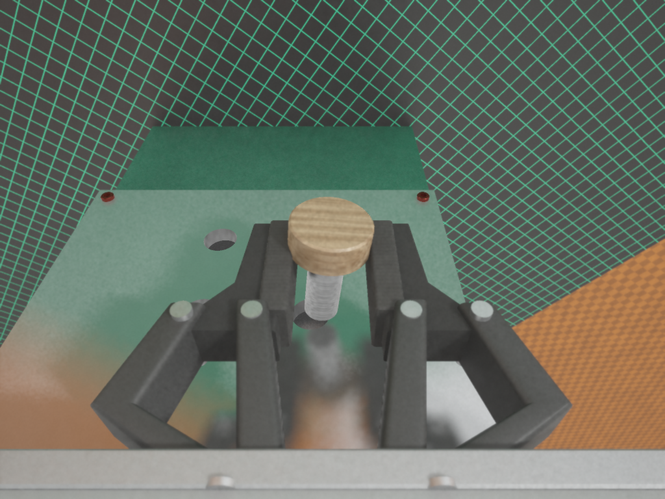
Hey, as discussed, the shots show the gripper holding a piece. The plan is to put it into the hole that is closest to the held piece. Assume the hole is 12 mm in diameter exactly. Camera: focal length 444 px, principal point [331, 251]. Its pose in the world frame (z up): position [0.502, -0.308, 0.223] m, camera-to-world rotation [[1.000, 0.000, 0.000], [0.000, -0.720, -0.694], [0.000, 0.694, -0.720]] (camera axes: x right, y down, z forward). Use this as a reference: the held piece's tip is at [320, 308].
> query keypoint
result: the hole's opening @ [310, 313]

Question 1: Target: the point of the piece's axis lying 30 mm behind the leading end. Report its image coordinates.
[330, 231]
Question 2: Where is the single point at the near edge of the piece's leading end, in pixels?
[321, 320]
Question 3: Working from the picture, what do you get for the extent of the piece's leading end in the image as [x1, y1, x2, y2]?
[306, 297, 335, 320]
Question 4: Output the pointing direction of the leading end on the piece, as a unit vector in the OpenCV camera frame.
[-0.10, 0.73, 0.68]
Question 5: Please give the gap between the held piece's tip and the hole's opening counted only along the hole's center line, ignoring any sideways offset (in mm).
6.5 mm
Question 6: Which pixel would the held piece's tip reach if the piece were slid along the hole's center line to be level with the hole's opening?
[321, 321]
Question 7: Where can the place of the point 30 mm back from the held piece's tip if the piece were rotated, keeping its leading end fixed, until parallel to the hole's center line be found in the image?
[318, 232]
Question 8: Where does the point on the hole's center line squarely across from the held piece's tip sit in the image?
[309, 300]
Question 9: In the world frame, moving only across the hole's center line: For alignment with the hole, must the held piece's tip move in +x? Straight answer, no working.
no
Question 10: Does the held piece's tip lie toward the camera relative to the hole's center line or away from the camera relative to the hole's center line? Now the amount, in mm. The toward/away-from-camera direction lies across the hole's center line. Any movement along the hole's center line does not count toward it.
toward, 3.3 mm
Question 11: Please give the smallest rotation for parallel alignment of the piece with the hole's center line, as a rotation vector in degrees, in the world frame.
[1, 0, 6]
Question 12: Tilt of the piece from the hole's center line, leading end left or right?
left
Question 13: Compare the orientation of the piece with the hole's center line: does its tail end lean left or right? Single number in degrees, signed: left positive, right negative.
-6
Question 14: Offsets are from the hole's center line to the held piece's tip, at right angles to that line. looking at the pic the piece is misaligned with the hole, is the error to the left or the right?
to the right
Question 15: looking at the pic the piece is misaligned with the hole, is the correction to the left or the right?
to the left
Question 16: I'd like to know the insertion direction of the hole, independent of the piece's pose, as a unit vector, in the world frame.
[0.00, -1.00, 0.00]
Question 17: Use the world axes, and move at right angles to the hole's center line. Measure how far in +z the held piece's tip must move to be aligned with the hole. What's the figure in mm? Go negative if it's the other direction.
-3.1
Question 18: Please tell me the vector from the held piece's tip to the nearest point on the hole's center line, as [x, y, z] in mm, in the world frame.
[-3.4, 0.0, -3.1]
